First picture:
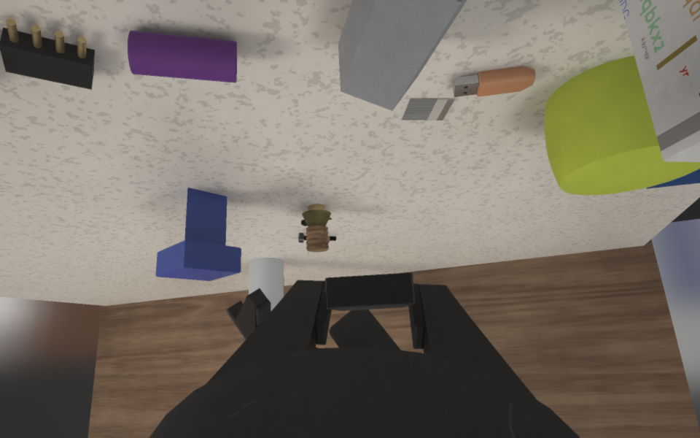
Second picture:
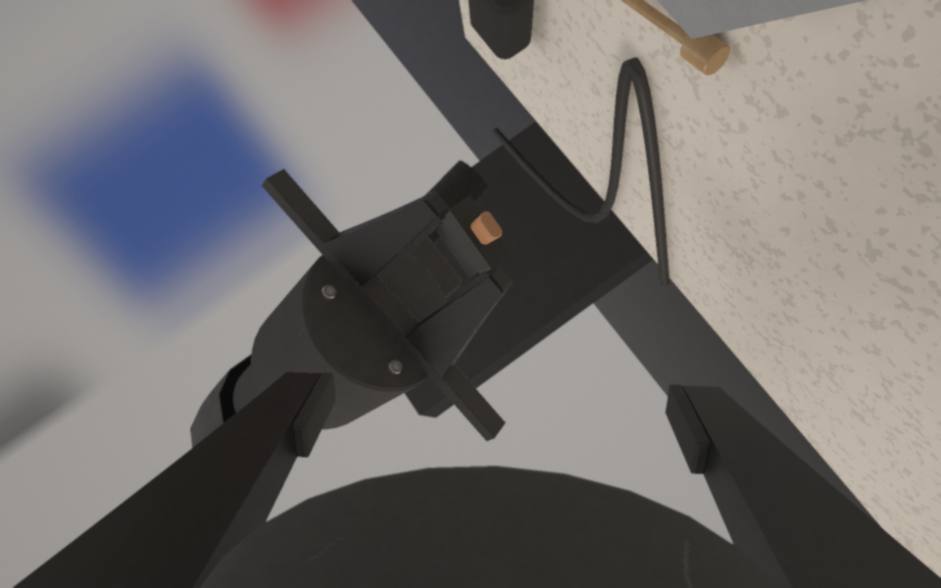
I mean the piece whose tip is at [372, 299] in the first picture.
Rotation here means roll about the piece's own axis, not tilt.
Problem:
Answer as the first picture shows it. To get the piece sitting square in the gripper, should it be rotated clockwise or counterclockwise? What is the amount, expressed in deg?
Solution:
5° clockwise
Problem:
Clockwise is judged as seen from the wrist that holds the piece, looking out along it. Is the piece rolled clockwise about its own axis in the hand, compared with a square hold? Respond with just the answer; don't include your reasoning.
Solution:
no
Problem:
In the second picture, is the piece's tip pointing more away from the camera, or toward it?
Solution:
toward
